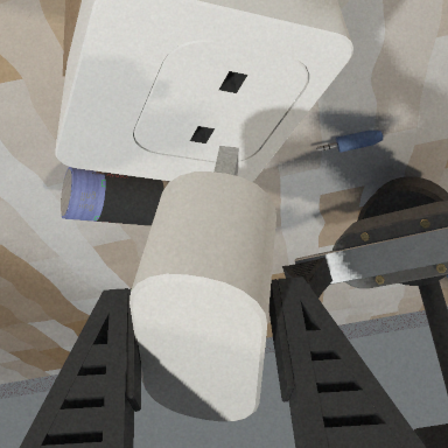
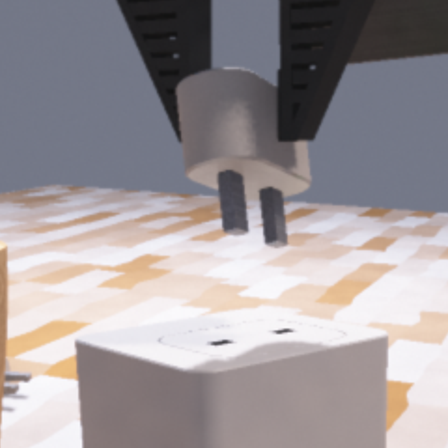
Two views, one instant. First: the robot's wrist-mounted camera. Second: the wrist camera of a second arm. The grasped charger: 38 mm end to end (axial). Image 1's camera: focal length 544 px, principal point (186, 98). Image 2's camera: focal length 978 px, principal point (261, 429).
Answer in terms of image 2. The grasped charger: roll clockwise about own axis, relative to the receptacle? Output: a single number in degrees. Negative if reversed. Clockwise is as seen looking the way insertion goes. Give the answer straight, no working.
-21

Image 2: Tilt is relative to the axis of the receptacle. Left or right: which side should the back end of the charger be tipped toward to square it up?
Right

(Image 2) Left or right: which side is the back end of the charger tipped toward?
Left

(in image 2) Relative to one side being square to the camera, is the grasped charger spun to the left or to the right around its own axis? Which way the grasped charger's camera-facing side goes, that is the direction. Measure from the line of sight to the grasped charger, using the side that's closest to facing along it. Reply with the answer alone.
left

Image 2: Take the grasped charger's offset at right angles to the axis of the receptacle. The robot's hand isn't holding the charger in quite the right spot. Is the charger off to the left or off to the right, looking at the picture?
It's off to the right.

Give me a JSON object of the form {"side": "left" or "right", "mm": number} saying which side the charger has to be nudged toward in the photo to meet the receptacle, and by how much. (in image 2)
{"side": "left", "mm": 1.6}

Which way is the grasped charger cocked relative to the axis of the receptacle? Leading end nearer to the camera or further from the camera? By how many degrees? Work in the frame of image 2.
18° nearer

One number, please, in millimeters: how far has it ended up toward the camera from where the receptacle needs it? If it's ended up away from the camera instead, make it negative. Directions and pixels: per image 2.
-1.7 mm

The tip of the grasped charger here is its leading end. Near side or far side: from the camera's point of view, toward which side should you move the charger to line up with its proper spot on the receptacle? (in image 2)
Near side
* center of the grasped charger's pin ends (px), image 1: (228, 193)
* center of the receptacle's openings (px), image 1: (216, 110)
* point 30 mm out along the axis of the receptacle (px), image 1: (227, 216)
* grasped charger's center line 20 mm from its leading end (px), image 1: (214, 268)
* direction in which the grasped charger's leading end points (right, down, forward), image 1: [0.19, -0.59, 0.79]
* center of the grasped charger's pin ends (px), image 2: (257, 240)
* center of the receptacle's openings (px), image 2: (252, 336)
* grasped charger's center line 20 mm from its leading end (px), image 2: (249, 165)
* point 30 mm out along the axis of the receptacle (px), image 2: (250, 223)
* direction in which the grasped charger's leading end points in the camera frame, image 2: [0.11, 0.99, -0.03]
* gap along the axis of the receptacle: 25.4 mm
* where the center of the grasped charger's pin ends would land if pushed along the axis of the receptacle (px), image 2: (258, 335)
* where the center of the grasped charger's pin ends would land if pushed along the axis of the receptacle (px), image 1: (219, 104)

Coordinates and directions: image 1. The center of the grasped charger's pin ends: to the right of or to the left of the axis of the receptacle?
right

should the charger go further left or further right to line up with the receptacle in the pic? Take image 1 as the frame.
further left

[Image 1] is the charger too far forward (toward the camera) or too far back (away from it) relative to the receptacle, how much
too far forward, 2.2 mm
